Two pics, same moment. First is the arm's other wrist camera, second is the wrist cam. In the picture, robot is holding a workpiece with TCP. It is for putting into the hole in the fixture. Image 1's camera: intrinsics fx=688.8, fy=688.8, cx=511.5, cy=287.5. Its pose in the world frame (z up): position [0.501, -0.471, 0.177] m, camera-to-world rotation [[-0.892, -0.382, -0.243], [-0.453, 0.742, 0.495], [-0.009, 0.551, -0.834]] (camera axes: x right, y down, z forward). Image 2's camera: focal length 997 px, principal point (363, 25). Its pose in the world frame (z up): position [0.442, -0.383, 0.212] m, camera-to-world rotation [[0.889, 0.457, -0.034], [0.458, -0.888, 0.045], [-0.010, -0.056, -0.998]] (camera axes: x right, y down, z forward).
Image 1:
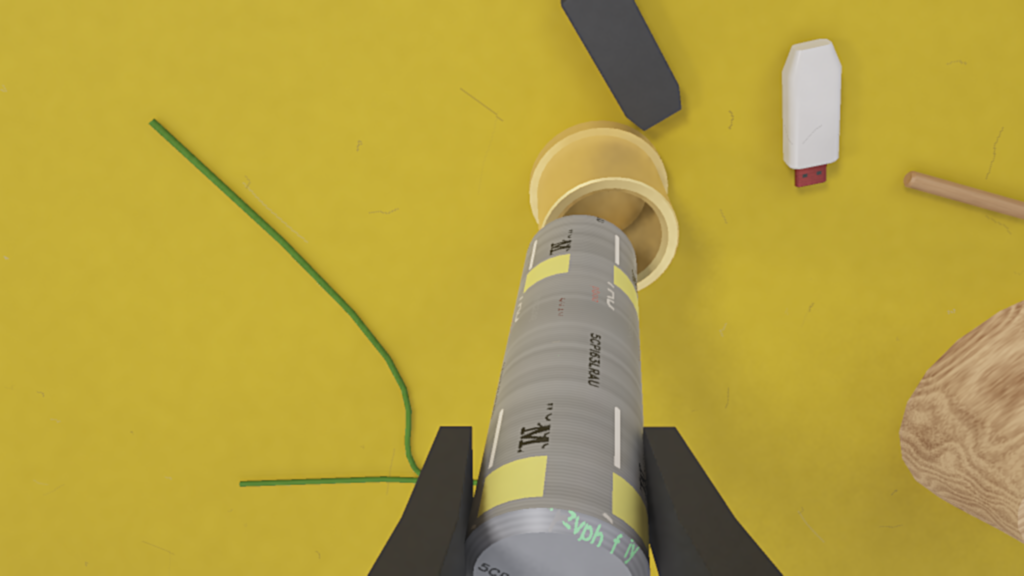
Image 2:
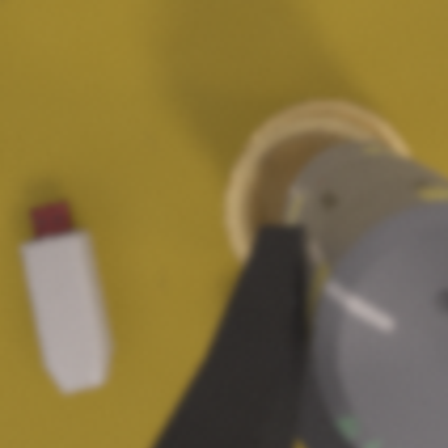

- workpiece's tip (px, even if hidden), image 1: (580, 259)
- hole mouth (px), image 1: (608, 242)
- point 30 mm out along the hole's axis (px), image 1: (624, 314)
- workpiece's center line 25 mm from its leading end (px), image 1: (575, 322)
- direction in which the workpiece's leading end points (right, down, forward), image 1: [0.13, -0.54, 0.83]
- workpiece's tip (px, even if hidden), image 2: (359, 214)
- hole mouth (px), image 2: (318, 209)
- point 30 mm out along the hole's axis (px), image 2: (307, 235)
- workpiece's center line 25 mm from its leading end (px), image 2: (376, 238)
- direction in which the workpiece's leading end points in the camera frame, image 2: [-0.11, 0.05, 0.99]
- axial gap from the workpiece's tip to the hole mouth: 8 mm
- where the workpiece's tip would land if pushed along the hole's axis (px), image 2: (359, 208)
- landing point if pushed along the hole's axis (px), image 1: (578, 243)
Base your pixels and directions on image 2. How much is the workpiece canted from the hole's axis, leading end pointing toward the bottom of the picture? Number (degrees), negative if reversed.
0
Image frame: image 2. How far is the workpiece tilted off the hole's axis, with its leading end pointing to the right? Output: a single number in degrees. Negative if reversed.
-7
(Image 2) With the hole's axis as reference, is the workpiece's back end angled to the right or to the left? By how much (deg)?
right, 7°
